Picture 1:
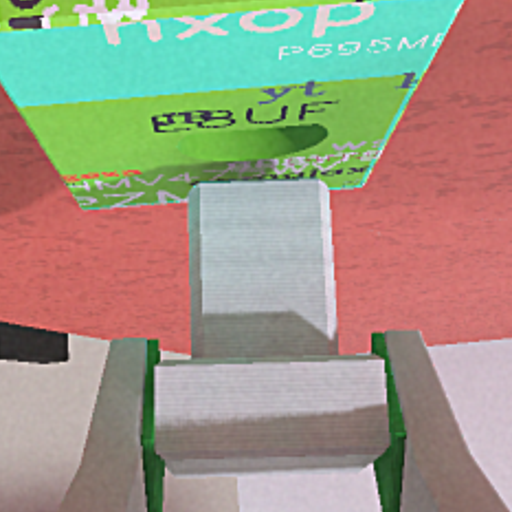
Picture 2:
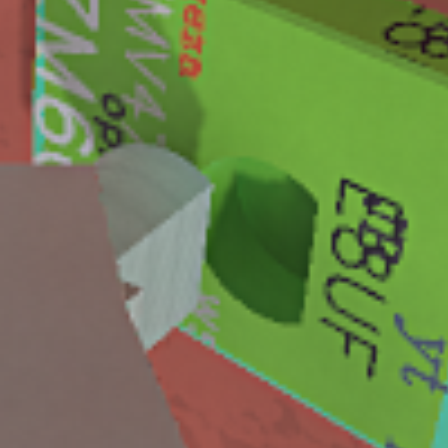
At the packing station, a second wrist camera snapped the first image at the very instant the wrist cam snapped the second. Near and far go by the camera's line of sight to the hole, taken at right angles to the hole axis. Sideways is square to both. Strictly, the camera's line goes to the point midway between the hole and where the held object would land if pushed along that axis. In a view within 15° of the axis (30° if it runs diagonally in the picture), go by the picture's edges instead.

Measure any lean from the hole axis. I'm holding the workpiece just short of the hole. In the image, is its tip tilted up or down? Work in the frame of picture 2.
Up
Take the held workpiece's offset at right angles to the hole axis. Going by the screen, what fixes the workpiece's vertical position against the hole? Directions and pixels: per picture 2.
Bring it lower
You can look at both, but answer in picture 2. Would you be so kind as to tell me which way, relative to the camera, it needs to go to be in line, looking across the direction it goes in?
Toward the camera
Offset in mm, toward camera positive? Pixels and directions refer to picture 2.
-7 mm
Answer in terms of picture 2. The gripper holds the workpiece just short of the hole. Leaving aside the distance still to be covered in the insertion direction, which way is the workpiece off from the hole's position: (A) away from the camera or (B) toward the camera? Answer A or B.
A
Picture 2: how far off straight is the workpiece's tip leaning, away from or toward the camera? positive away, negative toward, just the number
+6.4°
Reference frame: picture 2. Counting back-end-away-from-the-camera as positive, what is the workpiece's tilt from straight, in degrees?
-6.4 degrees
